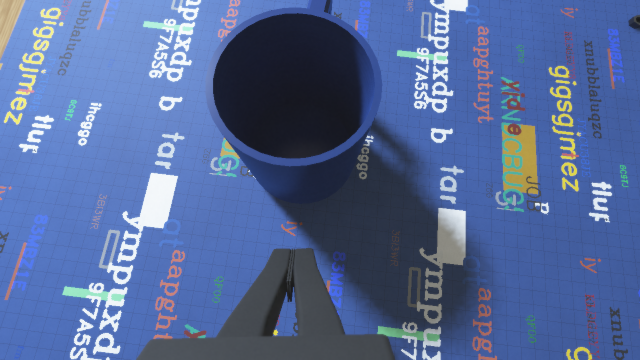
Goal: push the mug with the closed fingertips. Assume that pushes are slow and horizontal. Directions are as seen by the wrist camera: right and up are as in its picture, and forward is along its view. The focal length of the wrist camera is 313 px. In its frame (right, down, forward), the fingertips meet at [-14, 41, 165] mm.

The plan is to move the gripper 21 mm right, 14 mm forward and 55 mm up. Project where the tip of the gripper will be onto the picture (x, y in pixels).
[333, 155]

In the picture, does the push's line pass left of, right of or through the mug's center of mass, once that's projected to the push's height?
Right of it

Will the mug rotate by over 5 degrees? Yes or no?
Yes
